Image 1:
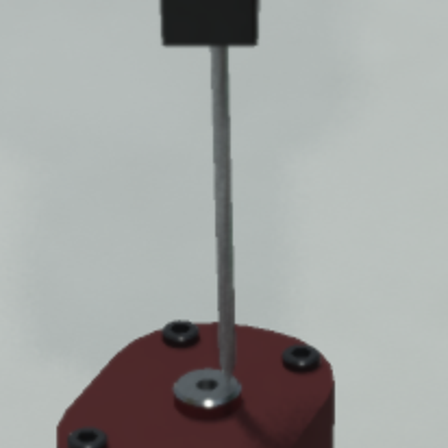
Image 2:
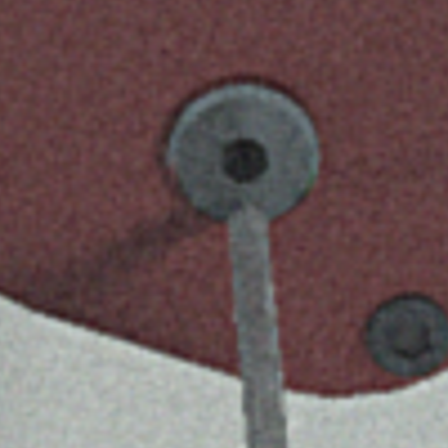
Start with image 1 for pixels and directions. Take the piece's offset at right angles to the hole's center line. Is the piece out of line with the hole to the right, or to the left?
right
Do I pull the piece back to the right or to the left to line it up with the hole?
left
